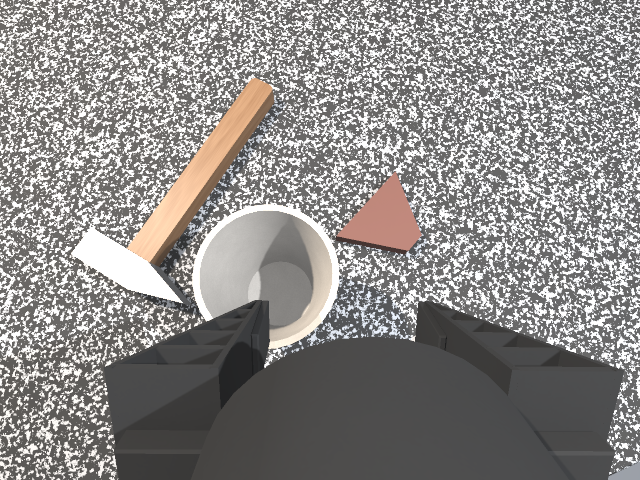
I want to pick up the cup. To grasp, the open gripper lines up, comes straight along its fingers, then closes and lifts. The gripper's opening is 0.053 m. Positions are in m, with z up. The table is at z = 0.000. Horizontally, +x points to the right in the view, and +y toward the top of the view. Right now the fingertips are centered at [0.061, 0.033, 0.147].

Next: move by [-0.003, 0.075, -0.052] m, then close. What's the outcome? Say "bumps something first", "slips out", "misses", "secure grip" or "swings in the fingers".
misses

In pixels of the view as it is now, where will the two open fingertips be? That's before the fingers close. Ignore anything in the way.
[280, 184] and [378, 185]

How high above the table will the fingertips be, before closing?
0.095 m

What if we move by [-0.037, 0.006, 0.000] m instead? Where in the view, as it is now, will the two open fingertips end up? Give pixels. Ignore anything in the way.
[167, 304] and [312, 305]
